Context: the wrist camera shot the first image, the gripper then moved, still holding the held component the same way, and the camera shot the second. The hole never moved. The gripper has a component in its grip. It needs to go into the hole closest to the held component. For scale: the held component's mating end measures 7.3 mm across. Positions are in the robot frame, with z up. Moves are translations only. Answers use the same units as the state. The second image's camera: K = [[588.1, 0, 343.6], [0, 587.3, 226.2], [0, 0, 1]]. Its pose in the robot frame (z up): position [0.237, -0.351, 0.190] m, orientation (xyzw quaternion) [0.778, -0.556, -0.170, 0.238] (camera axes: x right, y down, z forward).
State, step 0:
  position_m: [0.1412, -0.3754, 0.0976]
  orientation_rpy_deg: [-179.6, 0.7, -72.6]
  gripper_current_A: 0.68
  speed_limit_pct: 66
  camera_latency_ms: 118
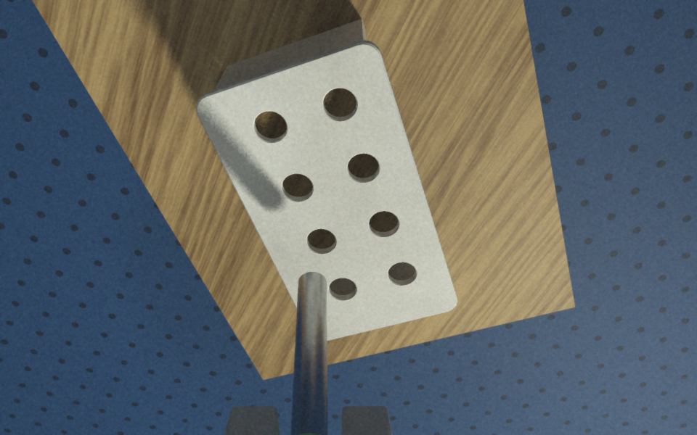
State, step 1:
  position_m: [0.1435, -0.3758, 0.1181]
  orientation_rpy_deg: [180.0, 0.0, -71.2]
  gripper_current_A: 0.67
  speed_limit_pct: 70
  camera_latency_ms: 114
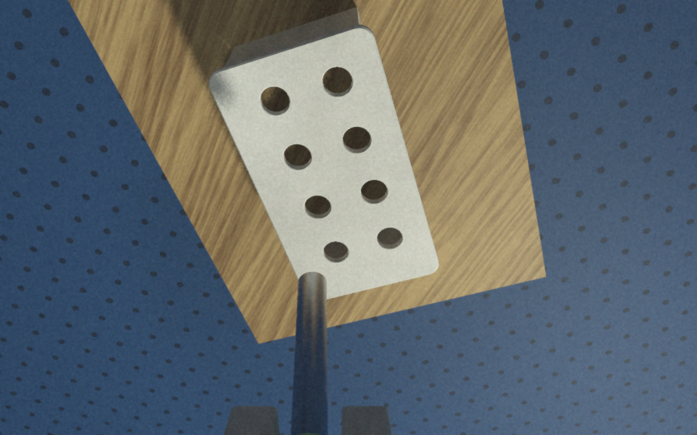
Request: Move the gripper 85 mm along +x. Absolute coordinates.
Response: [0.2285, -0.3758, 0.1181]
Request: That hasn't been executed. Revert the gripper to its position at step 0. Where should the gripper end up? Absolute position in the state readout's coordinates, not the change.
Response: [0.1412, -0.3754, 0.0976]
